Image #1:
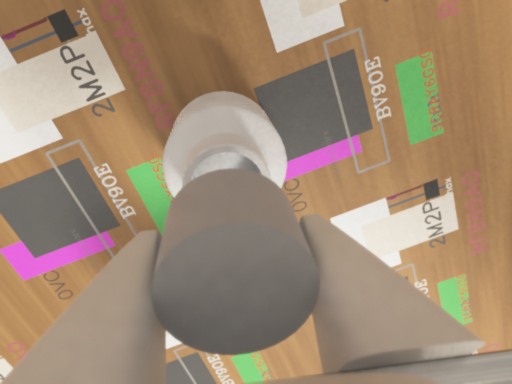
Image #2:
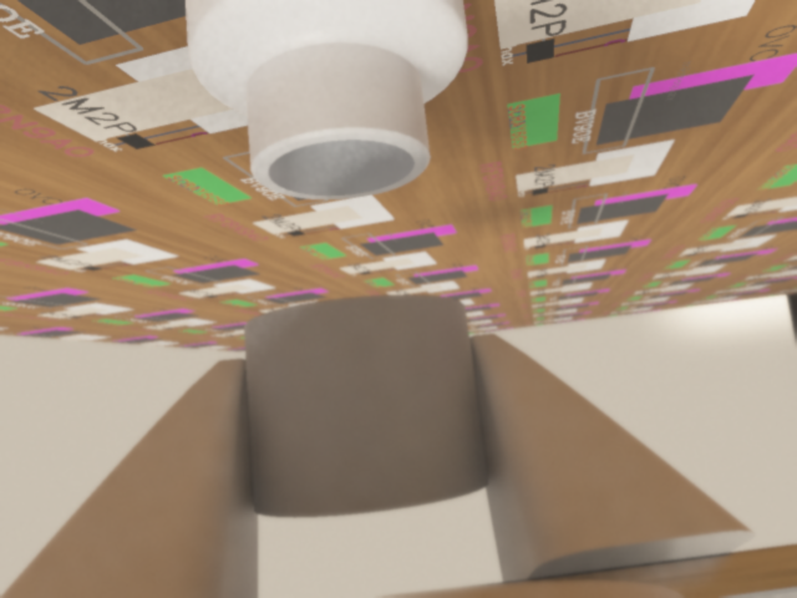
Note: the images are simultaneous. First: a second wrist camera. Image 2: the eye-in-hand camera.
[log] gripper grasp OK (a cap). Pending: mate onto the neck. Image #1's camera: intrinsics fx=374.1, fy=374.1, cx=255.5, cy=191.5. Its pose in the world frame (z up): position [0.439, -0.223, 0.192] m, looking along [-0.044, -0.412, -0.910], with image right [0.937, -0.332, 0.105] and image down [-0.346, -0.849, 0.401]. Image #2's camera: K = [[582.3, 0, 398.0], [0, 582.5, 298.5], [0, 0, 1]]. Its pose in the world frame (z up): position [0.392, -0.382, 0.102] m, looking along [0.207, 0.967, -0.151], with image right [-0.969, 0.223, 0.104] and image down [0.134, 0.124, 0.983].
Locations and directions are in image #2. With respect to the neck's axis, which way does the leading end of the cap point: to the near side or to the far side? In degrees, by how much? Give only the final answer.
Far side, 2°
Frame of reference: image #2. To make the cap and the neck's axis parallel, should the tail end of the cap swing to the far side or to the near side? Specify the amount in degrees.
Far side, 2°
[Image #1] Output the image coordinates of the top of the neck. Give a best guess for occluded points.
(227, 187)
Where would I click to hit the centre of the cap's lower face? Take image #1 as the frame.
(231, 227)
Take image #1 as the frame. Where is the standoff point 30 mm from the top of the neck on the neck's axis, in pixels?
(231, 224)
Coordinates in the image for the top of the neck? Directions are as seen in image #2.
(342, 171)
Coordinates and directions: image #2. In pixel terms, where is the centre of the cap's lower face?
(356, 318)
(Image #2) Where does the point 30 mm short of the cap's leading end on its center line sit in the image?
(372, 485)
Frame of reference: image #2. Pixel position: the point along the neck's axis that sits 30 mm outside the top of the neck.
(356, 322)
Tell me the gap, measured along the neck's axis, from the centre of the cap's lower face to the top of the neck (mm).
29.4 mm
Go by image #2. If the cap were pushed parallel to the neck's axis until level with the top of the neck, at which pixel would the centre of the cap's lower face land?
(342, 168)
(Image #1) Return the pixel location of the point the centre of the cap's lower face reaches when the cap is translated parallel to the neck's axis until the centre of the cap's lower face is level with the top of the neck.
(227, 190)
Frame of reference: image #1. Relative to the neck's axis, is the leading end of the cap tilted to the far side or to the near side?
Near side
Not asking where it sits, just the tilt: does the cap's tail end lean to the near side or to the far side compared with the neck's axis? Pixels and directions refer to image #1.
Far side
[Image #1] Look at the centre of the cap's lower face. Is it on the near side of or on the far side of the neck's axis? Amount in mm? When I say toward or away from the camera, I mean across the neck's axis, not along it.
Far side, 1.3 mm
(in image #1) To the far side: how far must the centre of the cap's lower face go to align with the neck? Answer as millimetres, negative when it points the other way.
-1.3
